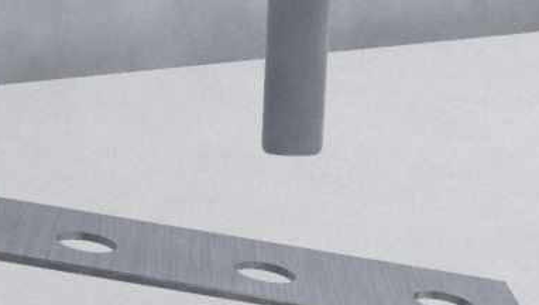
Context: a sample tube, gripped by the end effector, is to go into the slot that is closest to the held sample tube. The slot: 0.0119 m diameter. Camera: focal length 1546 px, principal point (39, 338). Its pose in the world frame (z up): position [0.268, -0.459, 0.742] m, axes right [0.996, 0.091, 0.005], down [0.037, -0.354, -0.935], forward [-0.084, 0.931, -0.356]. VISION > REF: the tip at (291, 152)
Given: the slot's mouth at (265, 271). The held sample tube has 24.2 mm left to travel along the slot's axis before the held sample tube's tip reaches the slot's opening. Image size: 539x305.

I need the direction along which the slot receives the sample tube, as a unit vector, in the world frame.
[-0.14, 0.00, -0.99]

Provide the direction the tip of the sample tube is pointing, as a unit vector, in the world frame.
[0.01, -0.11, -0.99]

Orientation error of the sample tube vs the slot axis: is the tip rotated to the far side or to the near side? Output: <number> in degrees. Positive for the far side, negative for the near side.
-5.2

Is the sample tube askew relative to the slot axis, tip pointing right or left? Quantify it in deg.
9.1° right

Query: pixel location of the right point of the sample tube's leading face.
(319, 153)

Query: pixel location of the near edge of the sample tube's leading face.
(290, 156)

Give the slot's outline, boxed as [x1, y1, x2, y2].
[234, 261, 295, 282]

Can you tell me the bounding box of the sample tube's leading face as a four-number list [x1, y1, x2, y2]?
[264, 148, 319, 156]

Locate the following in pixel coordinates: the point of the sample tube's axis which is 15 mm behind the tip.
(295, 71)

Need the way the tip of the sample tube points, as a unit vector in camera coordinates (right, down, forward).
[-0.01, 0.97, 0.26]

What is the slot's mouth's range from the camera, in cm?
30.2 cm

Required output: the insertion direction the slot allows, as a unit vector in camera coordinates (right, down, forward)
[-0.14, 0.92, 0.36]
